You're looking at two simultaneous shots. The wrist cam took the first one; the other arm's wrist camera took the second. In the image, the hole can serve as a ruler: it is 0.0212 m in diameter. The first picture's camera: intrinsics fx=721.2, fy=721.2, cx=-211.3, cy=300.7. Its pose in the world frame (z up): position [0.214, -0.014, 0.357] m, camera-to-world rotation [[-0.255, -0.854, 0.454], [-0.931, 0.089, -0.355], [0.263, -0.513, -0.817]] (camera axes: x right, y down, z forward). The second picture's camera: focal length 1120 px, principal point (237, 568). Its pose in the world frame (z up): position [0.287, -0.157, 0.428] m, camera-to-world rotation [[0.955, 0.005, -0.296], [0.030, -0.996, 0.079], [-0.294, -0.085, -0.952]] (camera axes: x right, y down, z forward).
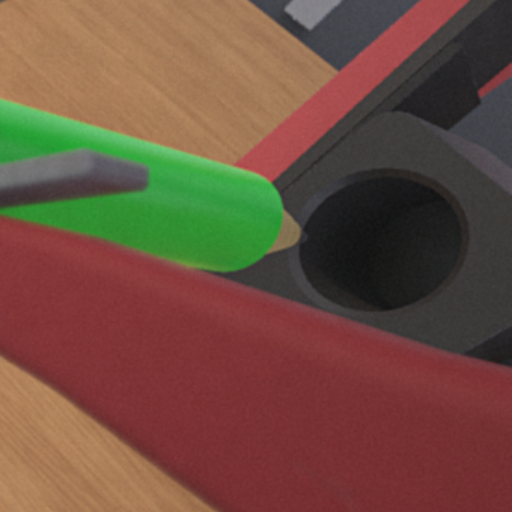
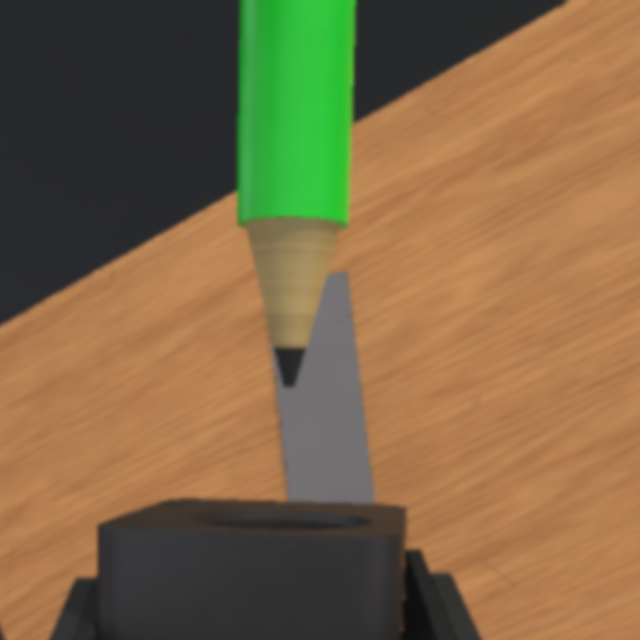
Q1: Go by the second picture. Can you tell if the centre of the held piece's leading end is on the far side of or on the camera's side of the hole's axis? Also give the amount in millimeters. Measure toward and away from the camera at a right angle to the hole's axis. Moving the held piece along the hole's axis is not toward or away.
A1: Far side, 2.0 mm
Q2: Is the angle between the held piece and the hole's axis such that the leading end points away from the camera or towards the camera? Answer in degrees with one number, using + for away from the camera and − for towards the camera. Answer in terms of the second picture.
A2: 0
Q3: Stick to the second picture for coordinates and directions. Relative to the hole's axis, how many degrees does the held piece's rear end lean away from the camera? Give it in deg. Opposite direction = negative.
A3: 0
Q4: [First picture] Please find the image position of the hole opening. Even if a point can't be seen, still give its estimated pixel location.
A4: (370, 243)
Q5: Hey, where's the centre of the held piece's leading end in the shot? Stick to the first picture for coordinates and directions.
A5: (302, 237)
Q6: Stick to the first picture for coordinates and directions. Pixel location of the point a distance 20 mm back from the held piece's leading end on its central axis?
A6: (225, 220)
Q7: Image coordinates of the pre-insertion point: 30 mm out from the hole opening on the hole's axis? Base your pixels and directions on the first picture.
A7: (267, 219)
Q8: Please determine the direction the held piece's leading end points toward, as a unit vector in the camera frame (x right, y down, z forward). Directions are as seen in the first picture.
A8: [0.86, 0.07, 0.50]
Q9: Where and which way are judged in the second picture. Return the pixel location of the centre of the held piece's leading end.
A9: (288, 387)
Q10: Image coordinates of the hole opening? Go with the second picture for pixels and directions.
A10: (278, 519)
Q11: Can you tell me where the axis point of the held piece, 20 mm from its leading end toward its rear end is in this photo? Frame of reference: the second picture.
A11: (292, 222)
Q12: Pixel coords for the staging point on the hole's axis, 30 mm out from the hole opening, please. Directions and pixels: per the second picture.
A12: (284, 273)
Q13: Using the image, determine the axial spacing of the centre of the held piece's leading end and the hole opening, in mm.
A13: 16.3 mm
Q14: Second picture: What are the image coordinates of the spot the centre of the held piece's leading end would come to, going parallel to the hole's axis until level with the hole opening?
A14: (285, 517)
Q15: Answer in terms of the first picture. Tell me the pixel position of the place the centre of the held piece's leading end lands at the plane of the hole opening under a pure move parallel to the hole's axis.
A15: (354, 249)
